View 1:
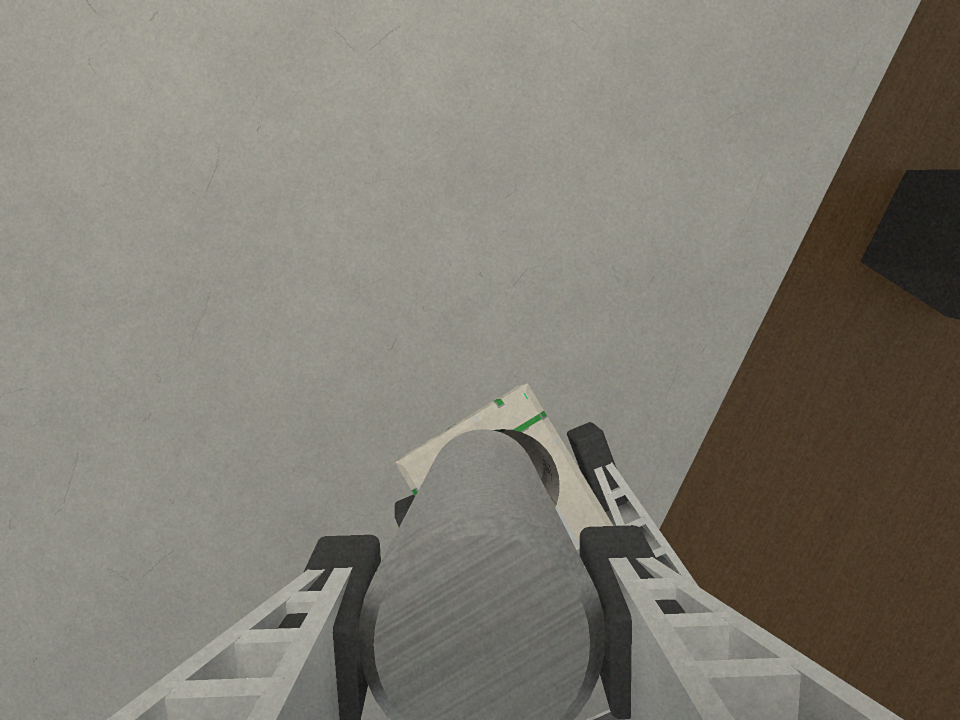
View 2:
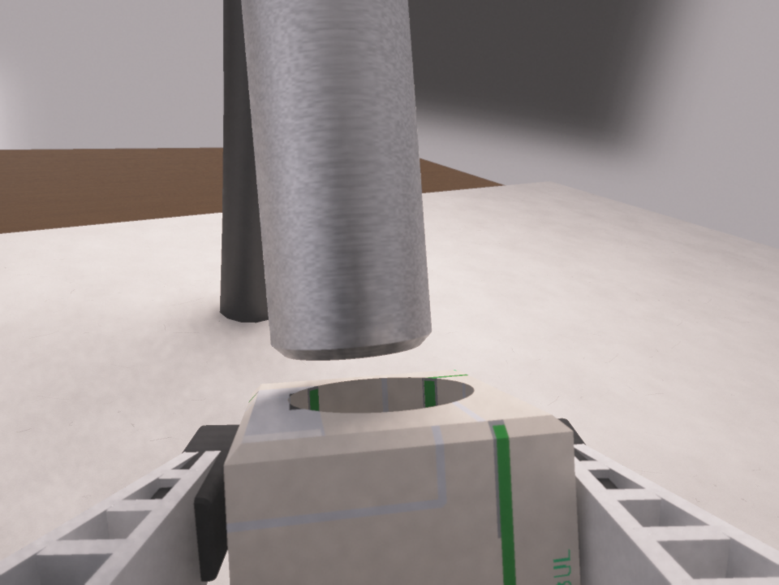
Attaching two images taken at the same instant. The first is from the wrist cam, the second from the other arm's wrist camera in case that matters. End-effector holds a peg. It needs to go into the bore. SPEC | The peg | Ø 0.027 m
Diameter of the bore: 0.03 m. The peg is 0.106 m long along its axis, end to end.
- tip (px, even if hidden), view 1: [482, 481]
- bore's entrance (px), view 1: [503, 485]
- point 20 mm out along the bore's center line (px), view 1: [506, 495]
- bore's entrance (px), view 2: [381, 392]
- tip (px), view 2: [353, 348]
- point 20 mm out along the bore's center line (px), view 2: [375, 269]
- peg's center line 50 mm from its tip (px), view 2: [329, 47]
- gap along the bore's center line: 7 mm
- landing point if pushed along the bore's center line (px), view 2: [355, 389]
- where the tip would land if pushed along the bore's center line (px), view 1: [482, 478]
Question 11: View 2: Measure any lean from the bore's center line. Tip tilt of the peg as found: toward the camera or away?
As found, the tip is tilted 2° away from the camera.
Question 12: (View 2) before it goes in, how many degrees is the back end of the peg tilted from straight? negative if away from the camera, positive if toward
+2°
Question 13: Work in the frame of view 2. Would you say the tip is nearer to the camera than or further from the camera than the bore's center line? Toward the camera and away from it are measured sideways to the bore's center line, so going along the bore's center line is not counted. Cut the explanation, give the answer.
further
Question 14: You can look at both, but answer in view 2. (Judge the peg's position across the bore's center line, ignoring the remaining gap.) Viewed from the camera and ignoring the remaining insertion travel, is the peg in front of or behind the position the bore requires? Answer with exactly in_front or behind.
behind
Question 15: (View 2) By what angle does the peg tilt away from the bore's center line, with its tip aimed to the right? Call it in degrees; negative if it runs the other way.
2
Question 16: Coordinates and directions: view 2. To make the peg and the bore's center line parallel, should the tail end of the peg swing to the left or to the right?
right
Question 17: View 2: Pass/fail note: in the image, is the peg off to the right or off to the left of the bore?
Off to the left
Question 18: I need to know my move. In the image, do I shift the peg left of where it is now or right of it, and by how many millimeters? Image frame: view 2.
Right of it, 4 mm
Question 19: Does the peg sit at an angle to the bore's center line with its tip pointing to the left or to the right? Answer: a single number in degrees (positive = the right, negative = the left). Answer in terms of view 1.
1
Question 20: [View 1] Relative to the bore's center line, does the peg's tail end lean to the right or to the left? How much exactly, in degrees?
left, 1 deg
